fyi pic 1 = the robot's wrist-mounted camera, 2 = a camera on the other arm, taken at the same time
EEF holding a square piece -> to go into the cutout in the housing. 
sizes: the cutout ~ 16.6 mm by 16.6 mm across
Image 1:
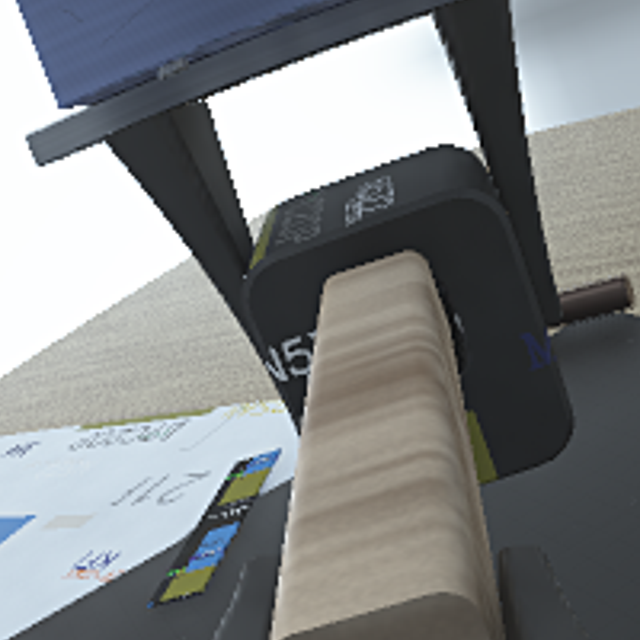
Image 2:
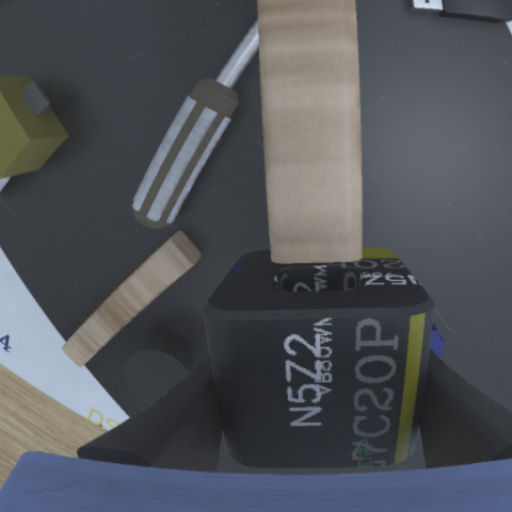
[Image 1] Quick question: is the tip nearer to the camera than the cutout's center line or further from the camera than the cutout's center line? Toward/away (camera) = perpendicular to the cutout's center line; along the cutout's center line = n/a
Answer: Nearer
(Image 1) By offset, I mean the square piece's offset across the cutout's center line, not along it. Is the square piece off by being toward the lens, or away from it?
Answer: Toward the lens, 6.8 mm.
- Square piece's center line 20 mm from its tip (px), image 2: (312, 134)
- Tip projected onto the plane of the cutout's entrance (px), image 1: (386, 296)
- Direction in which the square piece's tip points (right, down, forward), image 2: [0.04, 0.90, 0.43]
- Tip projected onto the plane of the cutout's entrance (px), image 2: (317, 287)
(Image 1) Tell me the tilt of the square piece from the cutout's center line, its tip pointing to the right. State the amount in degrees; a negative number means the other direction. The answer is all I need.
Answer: 0
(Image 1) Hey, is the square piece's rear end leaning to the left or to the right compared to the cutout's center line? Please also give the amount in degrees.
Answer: 0 degrees
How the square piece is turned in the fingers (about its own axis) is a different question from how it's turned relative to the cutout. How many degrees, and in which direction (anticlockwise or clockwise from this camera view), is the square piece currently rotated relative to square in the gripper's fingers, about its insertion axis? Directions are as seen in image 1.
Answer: 17°, anticlockwise
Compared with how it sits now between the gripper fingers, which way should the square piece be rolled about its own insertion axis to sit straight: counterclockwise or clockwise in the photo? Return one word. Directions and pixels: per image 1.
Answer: clockwise
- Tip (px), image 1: (387, 312)
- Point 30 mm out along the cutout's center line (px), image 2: (314, 121)
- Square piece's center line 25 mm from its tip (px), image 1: (388, 376)
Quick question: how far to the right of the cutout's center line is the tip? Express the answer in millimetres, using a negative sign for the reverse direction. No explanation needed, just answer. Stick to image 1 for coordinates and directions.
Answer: -1.9
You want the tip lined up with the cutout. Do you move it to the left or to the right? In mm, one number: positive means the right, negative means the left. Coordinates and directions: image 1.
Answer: +1.9
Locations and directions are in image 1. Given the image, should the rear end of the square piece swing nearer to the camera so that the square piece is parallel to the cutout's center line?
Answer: No
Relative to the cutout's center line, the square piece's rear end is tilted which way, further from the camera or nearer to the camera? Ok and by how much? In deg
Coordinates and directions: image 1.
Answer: 2 degrees nearer
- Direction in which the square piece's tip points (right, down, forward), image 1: [-0.01, -0.46, 0.89]
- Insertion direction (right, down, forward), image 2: [0.03, 0.92, 0.39]
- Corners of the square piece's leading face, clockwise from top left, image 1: (317, 280), (421, 245), (455, 344), (354, 377)
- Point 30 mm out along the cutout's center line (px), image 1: (408, 428)
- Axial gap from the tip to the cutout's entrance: 6.9 mm
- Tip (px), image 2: (316, 250)
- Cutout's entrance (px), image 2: (318, 276)
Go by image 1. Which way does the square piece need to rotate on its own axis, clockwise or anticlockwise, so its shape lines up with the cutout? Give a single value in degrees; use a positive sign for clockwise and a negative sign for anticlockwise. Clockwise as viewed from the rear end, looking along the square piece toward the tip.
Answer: -1
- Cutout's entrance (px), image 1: (402, 340)
